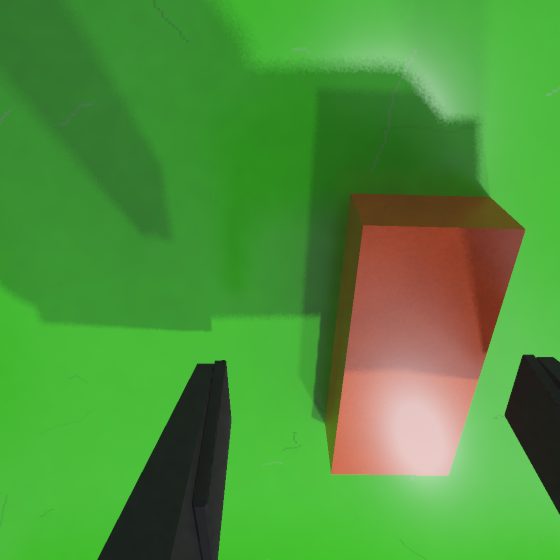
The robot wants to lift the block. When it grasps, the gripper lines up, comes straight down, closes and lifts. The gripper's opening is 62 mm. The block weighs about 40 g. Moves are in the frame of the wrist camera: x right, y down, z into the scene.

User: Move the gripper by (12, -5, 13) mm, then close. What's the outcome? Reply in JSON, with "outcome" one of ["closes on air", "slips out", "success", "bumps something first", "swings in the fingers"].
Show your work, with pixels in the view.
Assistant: Open fingertips: (282, 359) and (535, 355)
Their height above the table: 14 mm
Way in: clear.
The fingers overlap it by 4 mm from their tips.
Width at the pads: 33 mm
Once gripped, the pads press on it head-on.
Weight: about 40 g
Center of mass: (403, 347), 1 mm horizontally from the middle of where it's gripped
The pads can hold that.
Answer: {"outcome": "success"}

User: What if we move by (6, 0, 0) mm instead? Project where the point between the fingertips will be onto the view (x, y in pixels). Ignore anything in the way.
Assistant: (397, 387)
